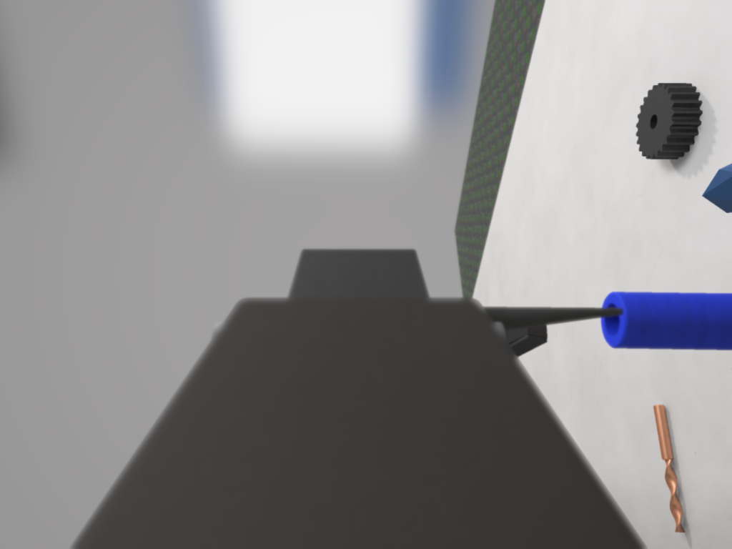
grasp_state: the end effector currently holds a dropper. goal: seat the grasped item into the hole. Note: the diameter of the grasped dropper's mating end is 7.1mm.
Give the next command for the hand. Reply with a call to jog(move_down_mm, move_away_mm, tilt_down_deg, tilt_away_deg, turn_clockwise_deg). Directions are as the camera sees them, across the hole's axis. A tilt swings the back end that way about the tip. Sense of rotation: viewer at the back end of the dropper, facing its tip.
jog(1.8, 13.4, -5, -4, 0)
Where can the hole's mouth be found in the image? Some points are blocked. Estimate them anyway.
[612, 319]
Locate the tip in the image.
[621, 311]
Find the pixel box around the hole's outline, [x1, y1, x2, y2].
[604, 303, 619, 336]
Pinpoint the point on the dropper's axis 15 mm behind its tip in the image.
[544, 316]
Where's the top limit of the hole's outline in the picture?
[611, 303]
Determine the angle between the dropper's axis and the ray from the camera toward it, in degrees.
69.9°
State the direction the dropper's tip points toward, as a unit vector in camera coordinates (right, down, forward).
[0.99, -0.07, -0.10]
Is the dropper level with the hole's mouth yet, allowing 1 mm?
No
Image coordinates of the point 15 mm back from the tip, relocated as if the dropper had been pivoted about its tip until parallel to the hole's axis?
[546, 310]
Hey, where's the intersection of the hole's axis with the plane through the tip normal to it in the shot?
[594, 319]
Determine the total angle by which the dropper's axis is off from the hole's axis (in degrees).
6.4°
